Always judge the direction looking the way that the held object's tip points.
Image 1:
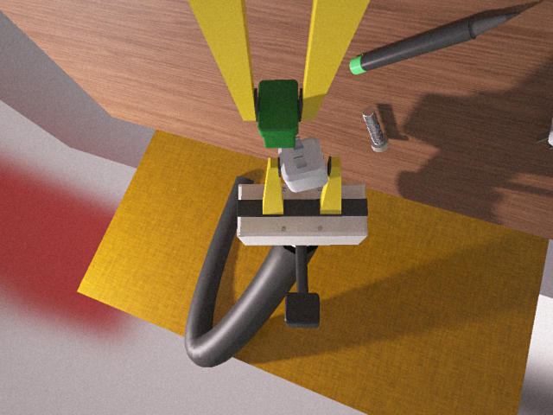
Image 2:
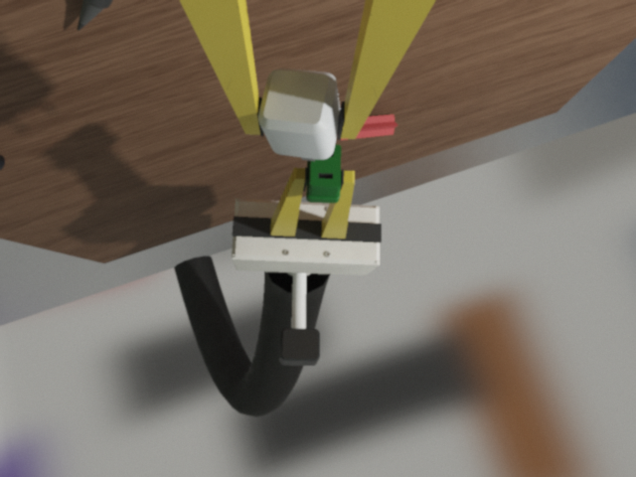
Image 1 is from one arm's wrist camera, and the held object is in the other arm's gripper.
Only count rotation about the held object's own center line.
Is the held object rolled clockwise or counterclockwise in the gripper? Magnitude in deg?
10° clockwise
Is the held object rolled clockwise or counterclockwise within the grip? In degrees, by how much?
10° clockwise
